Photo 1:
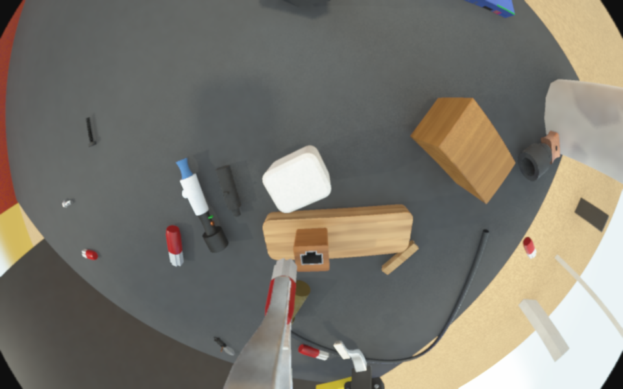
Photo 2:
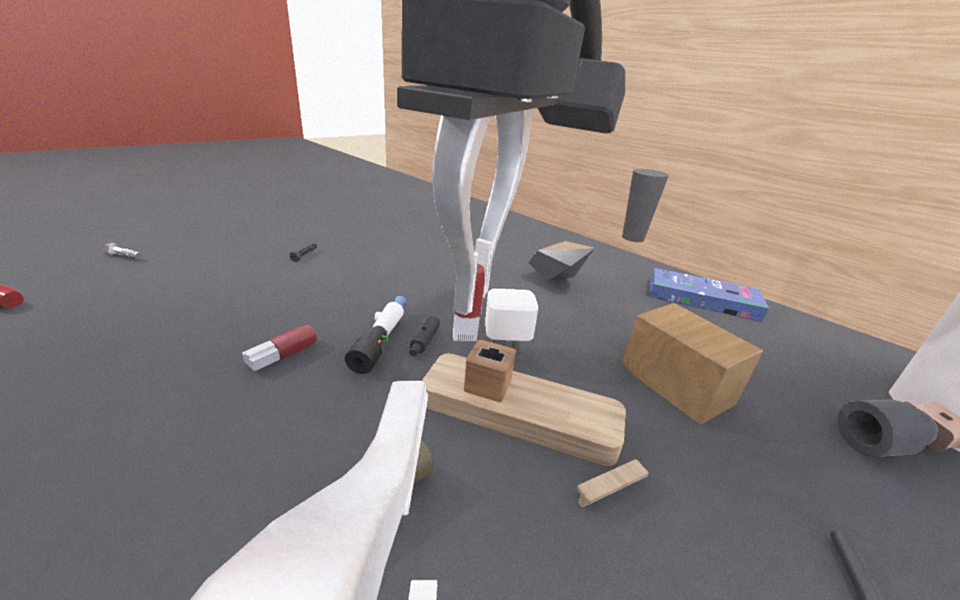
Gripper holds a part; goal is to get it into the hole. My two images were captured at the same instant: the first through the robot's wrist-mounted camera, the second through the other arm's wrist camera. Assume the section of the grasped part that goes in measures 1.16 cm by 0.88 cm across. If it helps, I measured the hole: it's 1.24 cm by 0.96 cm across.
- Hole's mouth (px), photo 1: [311, 259]
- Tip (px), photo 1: [285, 265]
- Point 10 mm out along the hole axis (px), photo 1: [311, 270]
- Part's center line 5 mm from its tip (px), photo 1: [284, 271]
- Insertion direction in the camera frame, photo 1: [0.03, -0.38, 0.92]
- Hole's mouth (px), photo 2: [491, 354]
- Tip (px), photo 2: [464, 337]
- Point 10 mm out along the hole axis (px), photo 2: [493, 338]
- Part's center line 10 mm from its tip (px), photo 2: [466, 320]
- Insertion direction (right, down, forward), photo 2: [-0.07, 0.87, 0.49]
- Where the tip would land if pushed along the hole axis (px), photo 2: [463, 346]
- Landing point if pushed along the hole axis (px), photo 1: [286, 259]
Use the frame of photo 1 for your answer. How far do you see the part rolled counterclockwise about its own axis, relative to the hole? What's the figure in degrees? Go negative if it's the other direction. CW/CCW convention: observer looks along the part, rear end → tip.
25
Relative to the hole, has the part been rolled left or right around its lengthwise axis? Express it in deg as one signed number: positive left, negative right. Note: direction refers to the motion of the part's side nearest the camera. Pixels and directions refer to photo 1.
25
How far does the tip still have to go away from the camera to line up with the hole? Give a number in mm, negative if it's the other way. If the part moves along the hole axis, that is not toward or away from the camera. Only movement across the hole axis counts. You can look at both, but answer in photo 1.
-2
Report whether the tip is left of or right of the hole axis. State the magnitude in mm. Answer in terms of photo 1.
Left, 15 mm
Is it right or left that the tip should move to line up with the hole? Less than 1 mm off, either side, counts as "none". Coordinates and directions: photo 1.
Right
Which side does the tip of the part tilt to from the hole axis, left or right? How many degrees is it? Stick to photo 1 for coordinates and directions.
Left, 2 deg
